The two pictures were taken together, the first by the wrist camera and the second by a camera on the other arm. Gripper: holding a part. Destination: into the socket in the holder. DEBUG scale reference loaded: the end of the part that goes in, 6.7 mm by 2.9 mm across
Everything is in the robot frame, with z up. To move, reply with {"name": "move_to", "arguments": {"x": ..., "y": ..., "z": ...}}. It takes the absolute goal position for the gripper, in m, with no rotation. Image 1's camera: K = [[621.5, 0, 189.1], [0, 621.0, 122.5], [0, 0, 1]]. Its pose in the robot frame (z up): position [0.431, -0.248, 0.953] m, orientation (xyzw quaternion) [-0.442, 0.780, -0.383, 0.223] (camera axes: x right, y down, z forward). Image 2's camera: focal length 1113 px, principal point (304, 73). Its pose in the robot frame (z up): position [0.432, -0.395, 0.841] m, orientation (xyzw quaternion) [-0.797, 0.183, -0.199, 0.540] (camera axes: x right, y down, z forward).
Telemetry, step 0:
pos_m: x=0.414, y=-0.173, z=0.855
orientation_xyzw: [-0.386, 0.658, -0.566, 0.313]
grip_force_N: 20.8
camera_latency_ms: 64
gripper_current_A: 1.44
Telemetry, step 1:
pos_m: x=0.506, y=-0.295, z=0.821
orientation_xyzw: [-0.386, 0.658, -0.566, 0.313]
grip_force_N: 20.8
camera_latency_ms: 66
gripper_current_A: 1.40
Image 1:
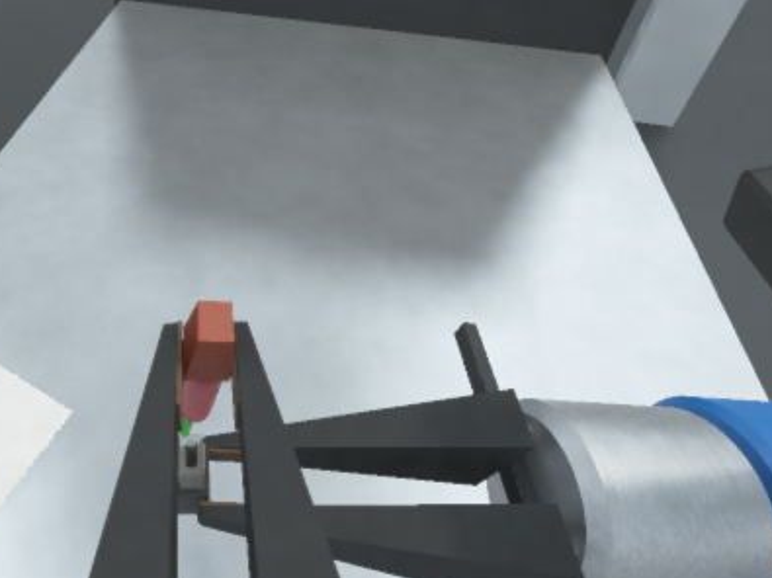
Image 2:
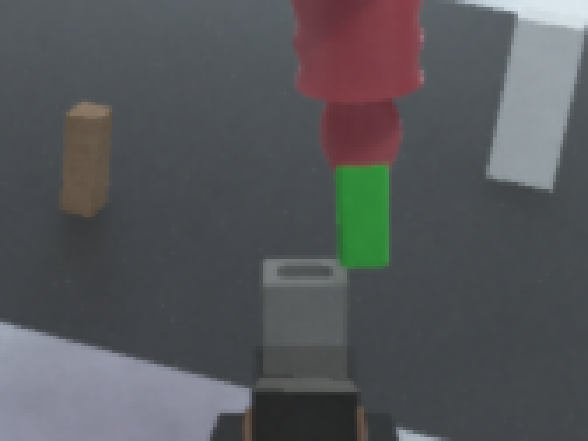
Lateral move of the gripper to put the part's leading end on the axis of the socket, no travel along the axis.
{"name": "move_to", "arguments": {"x": 0.498, "y": -0.293, "z": 0.820}}

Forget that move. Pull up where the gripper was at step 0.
x=0.414, y=-0.173, z=0.855
